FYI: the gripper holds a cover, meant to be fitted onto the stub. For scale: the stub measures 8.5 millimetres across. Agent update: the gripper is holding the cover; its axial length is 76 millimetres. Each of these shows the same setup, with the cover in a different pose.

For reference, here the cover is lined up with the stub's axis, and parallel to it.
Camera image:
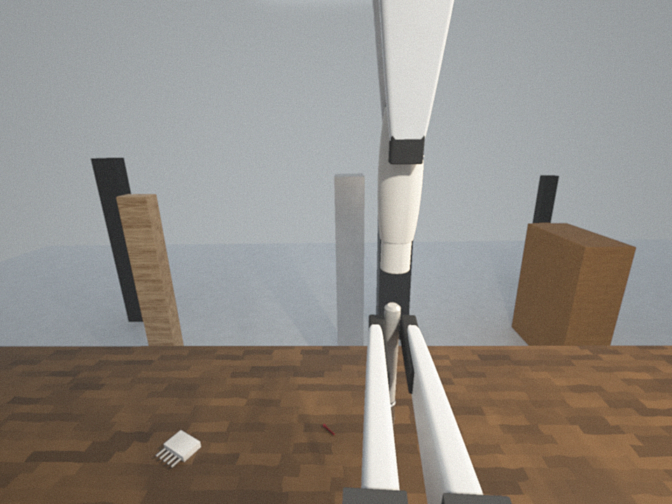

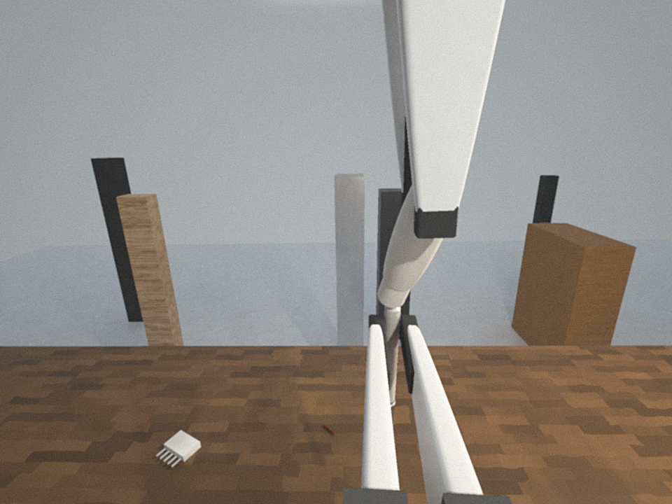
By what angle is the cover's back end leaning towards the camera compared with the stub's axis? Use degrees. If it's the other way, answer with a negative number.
25
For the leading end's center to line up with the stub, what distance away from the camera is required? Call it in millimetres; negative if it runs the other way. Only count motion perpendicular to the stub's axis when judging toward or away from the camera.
1

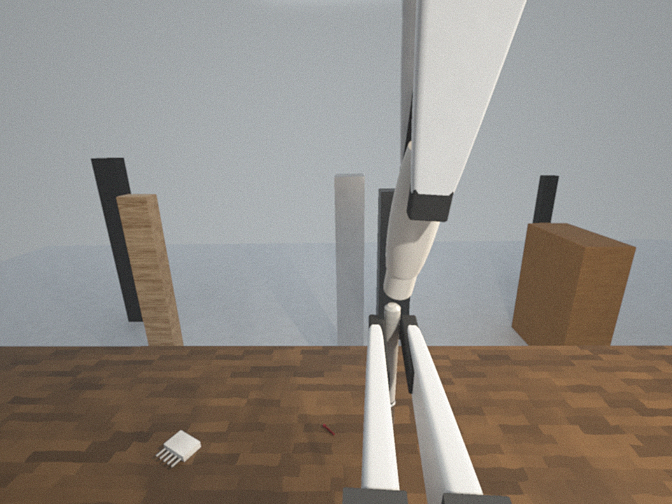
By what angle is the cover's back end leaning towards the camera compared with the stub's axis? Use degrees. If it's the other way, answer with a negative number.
21
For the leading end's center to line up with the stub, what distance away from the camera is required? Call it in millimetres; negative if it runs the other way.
4

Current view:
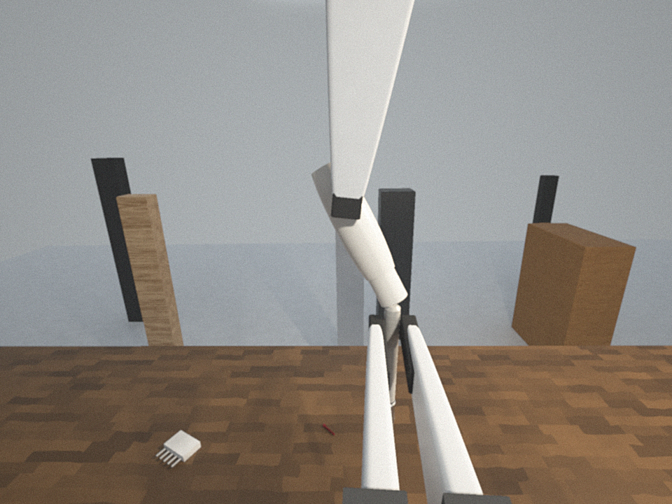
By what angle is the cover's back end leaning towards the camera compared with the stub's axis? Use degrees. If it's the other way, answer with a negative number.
-9
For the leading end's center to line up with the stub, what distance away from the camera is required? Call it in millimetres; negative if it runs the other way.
5

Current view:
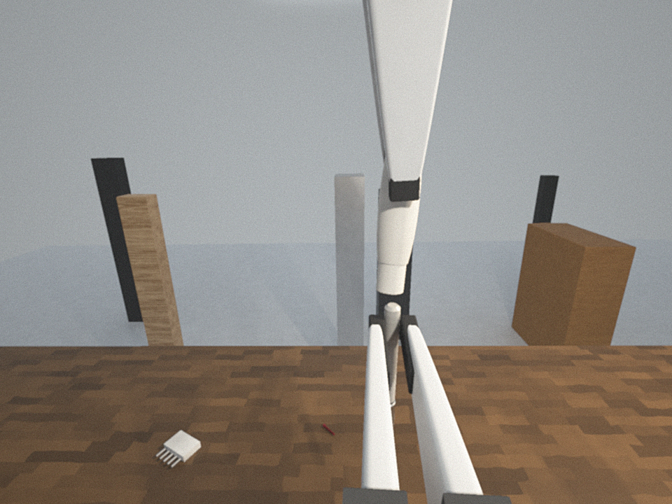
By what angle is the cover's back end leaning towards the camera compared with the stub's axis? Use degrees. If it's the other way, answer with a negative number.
-10
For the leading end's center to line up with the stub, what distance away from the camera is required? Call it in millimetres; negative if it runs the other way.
-4

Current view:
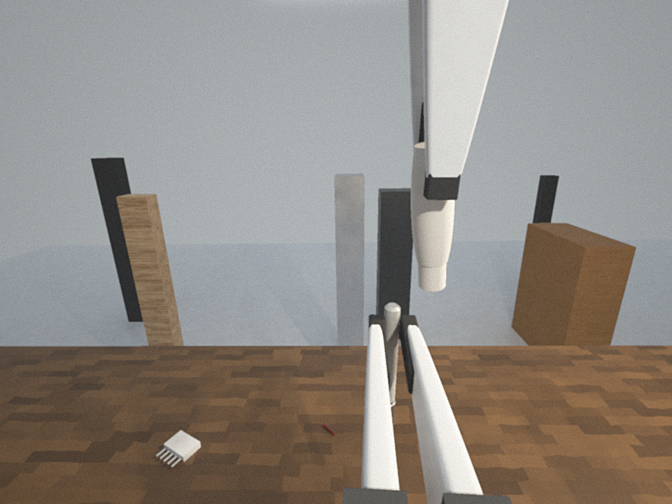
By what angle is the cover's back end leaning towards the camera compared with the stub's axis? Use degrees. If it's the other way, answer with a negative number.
9
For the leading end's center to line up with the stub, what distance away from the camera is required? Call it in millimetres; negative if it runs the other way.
-16
